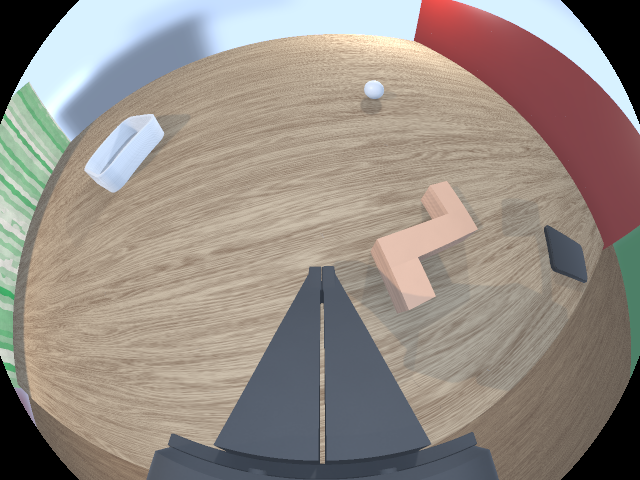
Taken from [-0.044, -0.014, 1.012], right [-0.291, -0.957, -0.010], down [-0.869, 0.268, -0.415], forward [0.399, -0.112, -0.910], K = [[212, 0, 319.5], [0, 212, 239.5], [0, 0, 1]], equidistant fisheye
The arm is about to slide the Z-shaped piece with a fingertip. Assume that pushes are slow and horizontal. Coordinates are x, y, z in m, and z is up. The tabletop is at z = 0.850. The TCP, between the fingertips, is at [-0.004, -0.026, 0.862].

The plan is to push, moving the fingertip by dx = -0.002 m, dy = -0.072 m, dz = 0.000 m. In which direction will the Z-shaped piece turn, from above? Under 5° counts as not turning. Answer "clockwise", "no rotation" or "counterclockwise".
no rotation
